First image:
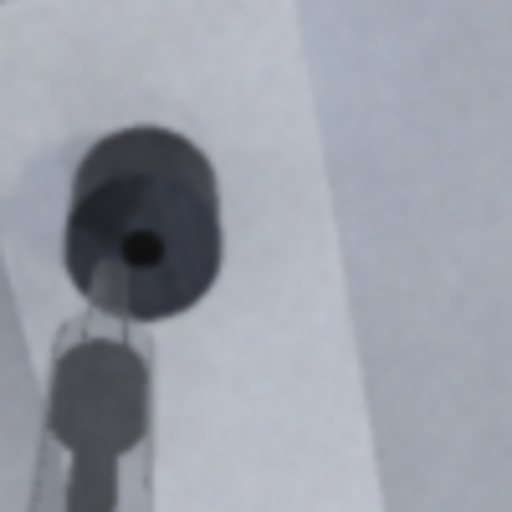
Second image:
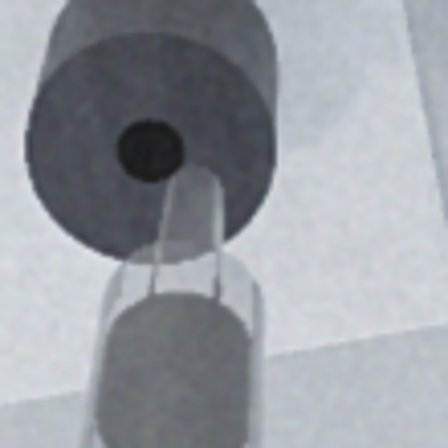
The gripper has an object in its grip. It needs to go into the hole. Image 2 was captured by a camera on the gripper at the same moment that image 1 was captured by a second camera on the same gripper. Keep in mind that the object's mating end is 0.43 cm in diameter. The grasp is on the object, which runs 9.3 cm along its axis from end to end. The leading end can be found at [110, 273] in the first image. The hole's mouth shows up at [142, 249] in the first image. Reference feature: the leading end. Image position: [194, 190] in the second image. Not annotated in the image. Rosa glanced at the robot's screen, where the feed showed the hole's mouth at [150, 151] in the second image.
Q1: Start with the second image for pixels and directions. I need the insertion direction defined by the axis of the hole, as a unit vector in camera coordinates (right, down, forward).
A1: [-0.01, -0.40, 0.91]
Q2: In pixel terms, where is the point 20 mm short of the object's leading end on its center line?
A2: [181, 330]
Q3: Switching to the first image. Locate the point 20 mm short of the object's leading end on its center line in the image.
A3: [103, 363]
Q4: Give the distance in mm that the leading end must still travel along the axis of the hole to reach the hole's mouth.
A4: 6.3 mm
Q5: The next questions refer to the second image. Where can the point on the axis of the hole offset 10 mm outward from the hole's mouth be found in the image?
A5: [142, 212]
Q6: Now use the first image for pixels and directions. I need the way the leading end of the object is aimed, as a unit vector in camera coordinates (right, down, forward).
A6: [-0.01, -0.40, 0.91]
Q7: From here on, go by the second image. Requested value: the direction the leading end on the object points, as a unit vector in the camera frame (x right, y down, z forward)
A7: [-0.01, -0.40, 0.91]
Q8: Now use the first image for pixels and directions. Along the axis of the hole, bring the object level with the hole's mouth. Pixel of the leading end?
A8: [112, 249]
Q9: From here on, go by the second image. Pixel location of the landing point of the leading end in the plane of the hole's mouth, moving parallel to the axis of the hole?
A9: [198, 152]
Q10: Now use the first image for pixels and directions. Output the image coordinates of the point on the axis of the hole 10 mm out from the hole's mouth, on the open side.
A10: [141, 289]
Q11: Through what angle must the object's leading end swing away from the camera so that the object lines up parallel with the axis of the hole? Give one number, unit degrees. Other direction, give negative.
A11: 0
